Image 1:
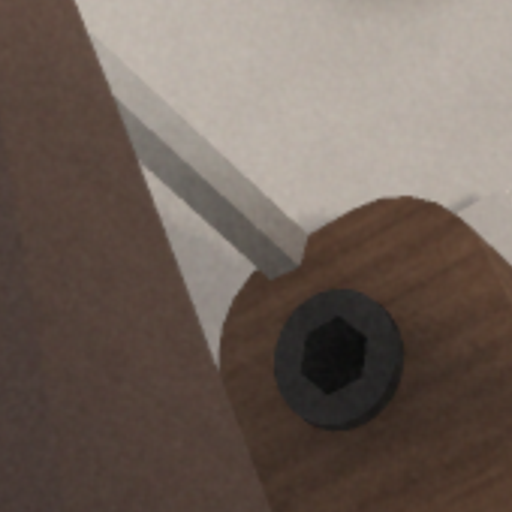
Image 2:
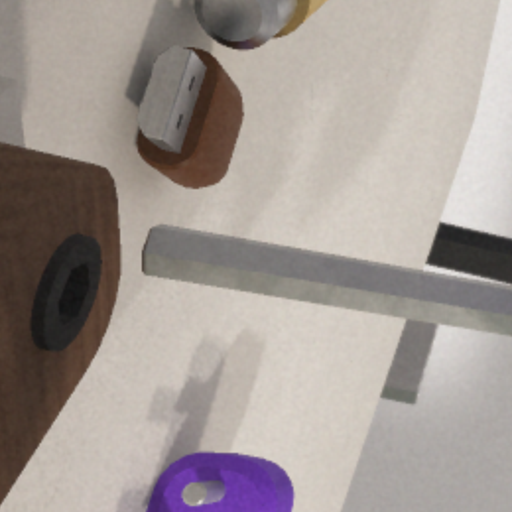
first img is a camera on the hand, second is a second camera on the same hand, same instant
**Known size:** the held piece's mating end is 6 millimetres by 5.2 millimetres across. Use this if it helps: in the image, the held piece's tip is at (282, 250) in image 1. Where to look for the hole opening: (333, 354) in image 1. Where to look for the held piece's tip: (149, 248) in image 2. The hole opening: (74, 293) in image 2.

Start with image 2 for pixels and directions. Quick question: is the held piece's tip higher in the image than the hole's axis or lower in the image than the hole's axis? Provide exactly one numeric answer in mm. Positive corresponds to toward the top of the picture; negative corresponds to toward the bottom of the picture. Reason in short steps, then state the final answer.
Tip at (149, 248), hole at (74, 293)
Gap along the axis ≈ 3.7 mm
Pushed straight in, it lands at (113, 240)
Its miss has a component of 60.8 px toward the top of the picture
Scale that way ≈ 9.94 px/mm
Offset = 60.8 / 9.94 = 6.1 mm
So: 6.1

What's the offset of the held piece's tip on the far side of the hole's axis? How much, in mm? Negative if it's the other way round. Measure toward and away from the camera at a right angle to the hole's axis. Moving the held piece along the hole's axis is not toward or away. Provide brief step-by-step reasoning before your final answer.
Image 2: tip at (149, 248), hole at (74, 293)
Image 1: tip at (282, 250), hole at (333, 354)
Let g be the gap along the axis, d the offset away from image 2's camera, and s the offset downward in image 2
s ≈ -6.1 mm
In image 2 it looks 5.4 mm out along the axis: 0.94 g + 0.34 d + 0.01 s = 5.4
In image 1 it looks -4.3 mm across the axis (down is positive): -0.97 d - 0.24 s = -4.3
Solving: g = 3.7 mm, d = 5.9 mm
So: 5.9

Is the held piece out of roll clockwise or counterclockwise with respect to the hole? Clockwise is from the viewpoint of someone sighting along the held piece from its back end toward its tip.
Clockwise

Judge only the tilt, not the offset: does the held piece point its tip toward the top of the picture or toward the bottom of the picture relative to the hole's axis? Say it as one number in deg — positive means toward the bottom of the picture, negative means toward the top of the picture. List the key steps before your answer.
Tip at (149, 248)
30 mm back along its center line: (432, 297)
If it were straight, that would be at (429, 311)
The difference has a component of 14.7 px toward the top of the picture
At about 9.06 px/mm, that's 14.7 / 9.06 = 1.6 mm
Its back end leans asin(1.6 / 30) = 3° that way, so its tip points toward the bottom of the picture
So: 3

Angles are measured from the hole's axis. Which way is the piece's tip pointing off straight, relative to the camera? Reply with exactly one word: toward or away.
toward
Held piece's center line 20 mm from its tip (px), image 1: (146, 127)
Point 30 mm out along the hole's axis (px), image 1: (125, 185)
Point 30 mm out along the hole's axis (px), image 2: (377, 359)
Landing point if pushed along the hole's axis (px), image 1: (304, 269)

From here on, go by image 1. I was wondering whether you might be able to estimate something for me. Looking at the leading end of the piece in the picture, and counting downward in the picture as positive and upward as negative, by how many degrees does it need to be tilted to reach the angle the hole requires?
-2°

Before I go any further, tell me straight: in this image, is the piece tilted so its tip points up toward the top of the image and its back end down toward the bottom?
No
